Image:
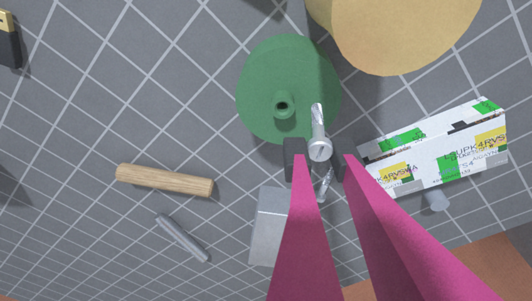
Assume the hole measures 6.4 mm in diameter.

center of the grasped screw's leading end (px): (316, 107)
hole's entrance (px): (282, 108)
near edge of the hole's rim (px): (281, 103)
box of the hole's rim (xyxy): [276, 103, 288, 113]
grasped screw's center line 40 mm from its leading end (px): (319, 152)
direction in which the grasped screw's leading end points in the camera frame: [0.12, -0.63, 0.77]
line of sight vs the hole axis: 27°
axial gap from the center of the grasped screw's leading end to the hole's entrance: 0.0012 m
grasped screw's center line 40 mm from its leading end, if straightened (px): (326, 149)
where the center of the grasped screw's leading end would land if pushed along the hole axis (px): (316, 106)
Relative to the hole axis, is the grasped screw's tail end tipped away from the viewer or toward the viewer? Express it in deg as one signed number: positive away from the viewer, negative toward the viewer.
+2
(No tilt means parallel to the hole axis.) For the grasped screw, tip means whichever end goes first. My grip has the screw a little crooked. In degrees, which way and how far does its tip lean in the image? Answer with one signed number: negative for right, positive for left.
-4°
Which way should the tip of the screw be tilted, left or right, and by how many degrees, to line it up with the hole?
Left, 4 degrees
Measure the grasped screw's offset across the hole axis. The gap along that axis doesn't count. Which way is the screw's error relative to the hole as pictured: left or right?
Right
